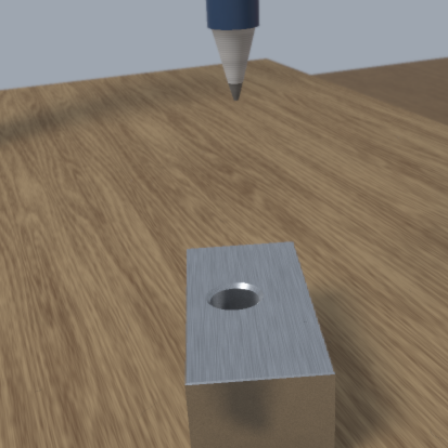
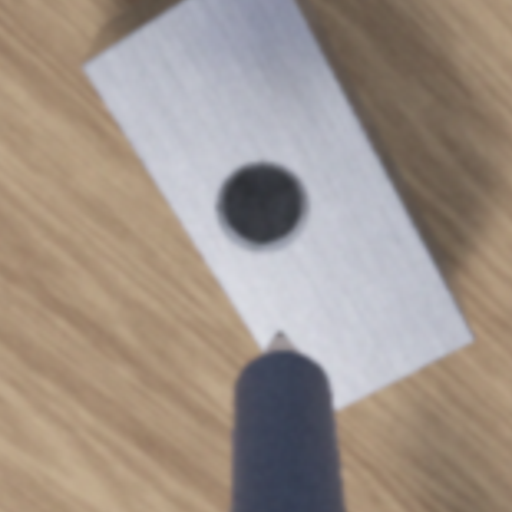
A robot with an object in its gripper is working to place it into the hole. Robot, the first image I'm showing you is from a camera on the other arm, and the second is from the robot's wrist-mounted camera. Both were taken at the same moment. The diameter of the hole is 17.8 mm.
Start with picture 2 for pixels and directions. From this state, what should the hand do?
Shift the object 3.5 mm to the left and 2.2 mm away from the viewer. Then push it straight in.
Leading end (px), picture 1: (236, 100)
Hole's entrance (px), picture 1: (234, 296)
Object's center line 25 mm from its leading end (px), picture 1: (233, 18)
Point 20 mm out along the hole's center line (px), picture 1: (231, 245)
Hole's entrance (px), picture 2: (262, 208)
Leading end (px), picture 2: (279, 335)
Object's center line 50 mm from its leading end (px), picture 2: (286, 483)
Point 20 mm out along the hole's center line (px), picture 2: (261, 241)
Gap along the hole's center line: 71.0 mm
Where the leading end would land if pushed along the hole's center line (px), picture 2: (278, 198)
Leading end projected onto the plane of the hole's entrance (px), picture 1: (246, 295)
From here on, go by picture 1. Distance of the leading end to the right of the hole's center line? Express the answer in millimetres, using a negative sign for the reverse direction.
4.2
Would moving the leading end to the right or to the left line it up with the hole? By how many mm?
Left, 4.2 mm
